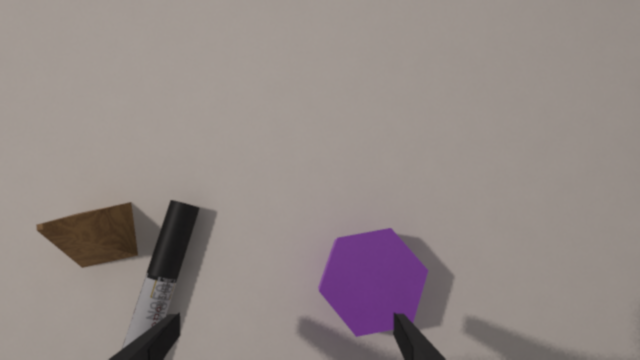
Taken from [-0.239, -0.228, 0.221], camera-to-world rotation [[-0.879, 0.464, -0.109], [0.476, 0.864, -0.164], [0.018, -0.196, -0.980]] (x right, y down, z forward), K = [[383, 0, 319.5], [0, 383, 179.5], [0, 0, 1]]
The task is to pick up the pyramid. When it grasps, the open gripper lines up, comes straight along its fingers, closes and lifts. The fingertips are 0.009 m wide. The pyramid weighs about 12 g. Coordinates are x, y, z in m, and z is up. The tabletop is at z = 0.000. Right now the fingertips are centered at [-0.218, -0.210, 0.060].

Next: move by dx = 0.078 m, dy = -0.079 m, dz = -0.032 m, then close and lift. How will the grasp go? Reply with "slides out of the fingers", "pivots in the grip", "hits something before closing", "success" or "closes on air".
success

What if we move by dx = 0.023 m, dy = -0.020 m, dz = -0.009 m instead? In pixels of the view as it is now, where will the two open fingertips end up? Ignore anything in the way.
[118, 304] and [318, 304]
